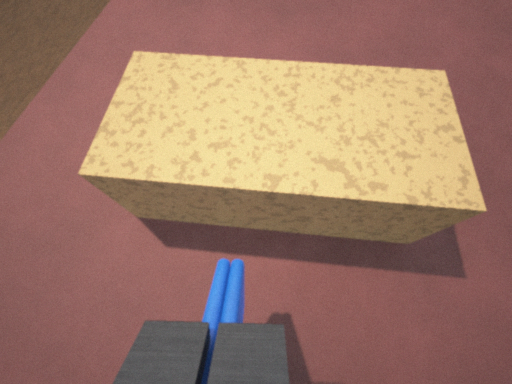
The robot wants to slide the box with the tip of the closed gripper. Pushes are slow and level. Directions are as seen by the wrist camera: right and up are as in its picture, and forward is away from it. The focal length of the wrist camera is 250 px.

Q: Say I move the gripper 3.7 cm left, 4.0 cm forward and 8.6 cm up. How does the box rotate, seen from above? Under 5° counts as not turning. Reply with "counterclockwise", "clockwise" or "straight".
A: clockwise
